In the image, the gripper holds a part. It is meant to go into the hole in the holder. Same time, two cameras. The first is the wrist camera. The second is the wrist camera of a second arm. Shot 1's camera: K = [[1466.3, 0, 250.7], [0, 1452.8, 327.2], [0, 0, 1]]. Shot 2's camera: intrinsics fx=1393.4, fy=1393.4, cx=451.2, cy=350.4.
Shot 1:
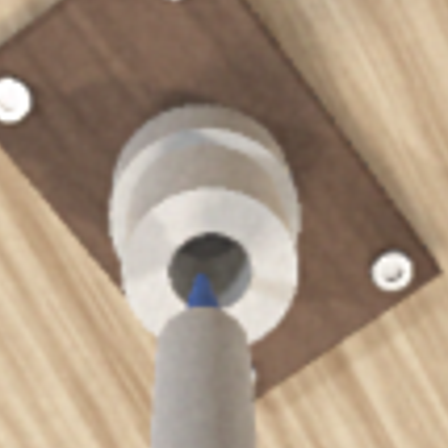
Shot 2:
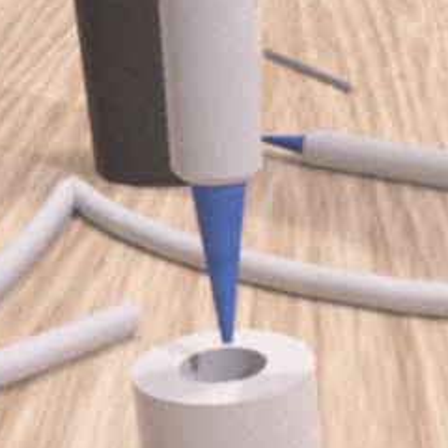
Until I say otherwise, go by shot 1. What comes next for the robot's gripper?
It's lined up and straight, so guide it straight in.
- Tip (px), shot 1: [202, 278]
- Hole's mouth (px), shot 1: [210, 272]
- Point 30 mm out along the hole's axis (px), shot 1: [220, 376]
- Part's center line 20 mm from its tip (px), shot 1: [202, 348]
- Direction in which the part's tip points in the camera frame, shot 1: [-0.03, -0.39, 0.92]
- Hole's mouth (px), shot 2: [223, 364]
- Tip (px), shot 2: [227, 342]
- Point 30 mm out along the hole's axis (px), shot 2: [198, 98]
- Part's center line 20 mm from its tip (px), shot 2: [217, 166]
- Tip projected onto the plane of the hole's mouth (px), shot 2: [229, 367]
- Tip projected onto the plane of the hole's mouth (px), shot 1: [201, 269]

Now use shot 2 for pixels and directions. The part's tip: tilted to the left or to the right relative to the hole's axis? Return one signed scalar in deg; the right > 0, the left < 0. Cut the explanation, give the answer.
-2

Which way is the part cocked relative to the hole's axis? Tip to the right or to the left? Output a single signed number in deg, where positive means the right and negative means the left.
-2
